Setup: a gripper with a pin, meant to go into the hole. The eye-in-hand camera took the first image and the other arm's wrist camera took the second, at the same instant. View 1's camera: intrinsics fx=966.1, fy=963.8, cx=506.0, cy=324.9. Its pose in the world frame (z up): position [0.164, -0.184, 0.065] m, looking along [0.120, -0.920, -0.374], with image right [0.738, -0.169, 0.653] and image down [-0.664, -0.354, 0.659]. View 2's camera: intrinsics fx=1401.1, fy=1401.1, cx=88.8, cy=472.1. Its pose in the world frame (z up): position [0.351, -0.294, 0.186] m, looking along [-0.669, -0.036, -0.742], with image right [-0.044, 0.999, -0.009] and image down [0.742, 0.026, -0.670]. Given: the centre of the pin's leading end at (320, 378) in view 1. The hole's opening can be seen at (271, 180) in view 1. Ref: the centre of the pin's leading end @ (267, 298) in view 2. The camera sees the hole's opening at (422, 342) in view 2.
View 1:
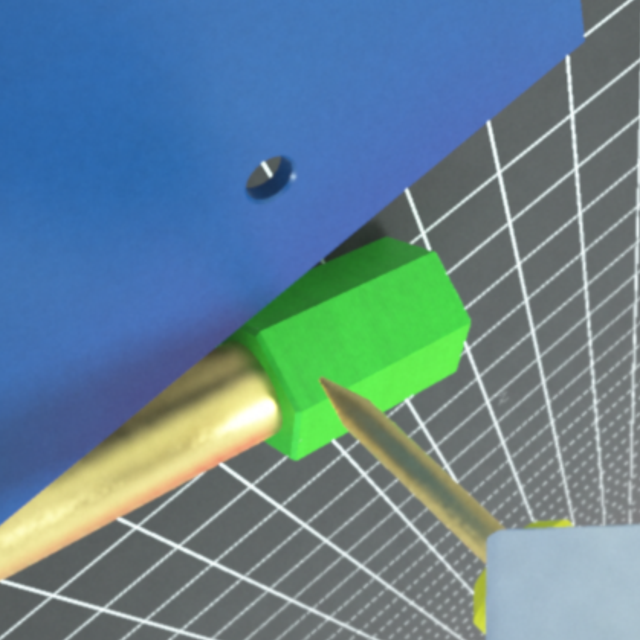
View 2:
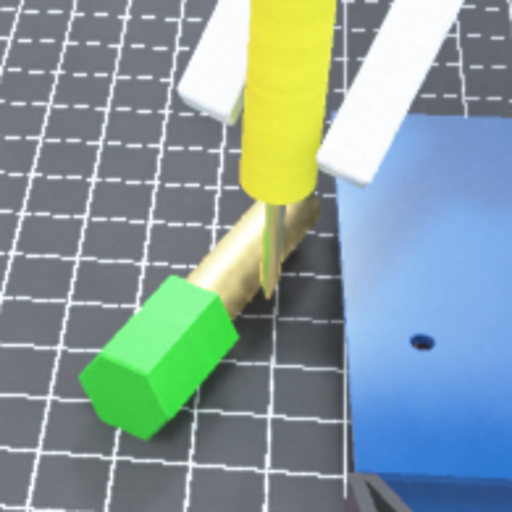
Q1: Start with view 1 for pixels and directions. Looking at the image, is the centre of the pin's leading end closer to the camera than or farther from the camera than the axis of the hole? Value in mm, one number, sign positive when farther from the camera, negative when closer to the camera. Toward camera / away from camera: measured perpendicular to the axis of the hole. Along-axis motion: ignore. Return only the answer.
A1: 27

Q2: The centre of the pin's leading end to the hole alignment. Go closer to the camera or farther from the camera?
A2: Closer

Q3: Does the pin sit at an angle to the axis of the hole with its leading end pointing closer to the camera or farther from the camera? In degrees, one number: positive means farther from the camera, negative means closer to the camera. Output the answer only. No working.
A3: -2

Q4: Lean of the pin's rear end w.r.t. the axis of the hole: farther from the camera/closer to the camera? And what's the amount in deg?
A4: Farther, 2 degrees

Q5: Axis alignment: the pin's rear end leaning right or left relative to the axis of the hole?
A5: Right

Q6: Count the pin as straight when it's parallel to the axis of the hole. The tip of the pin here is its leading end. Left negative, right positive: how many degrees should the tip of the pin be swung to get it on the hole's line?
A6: 5°

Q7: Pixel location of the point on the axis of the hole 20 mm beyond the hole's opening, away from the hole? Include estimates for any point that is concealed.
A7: (435, 355)

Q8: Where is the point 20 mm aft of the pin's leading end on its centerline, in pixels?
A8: (461, 513)

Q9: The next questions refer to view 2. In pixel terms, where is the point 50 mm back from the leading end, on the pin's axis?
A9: (287, 65)

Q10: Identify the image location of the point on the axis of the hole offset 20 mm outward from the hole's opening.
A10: (442, 252)

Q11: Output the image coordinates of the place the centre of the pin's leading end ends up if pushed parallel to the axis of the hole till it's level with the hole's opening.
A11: (267, 306)

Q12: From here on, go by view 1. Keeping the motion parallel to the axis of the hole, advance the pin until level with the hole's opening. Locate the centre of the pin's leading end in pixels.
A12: (310, 366)
